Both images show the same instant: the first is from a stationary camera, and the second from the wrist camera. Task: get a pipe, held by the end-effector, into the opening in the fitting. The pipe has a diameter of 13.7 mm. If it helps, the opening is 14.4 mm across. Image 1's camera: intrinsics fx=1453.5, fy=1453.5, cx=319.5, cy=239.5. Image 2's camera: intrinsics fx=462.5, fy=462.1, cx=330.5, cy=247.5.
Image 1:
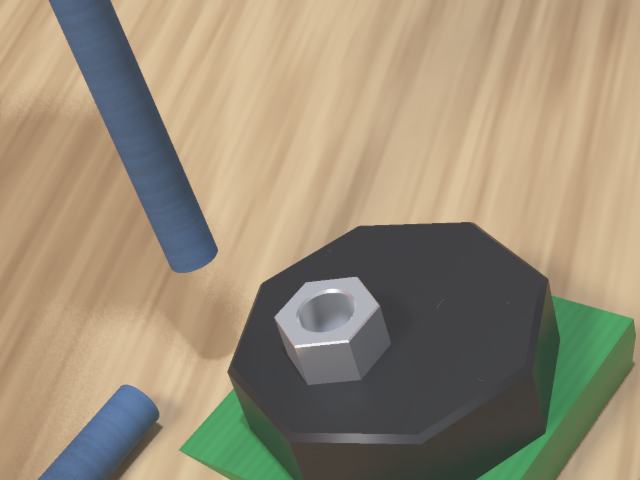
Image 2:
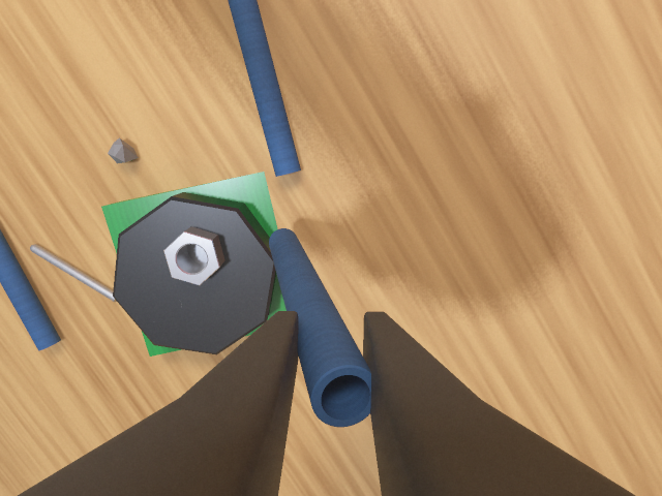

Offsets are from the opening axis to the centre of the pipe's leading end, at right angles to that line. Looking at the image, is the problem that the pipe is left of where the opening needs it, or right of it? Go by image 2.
It's right of it.

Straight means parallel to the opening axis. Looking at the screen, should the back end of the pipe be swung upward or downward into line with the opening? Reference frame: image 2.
upward

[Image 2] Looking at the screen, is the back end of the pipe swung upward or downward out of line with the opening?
downward

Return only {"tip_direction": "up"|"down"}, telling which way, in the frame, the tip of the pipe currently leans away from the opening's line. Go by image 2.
{"tip_direction": "up"}

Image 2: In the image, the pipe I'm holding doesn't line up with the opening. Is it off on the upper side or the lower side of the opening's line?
upper

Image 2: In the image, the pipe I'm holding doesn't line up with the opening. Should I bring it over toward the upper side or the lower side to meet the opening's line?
lower

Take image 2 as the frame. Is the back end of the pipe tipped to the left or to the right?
right

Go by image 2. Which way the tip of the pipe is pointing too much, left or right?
It points too much to the left.
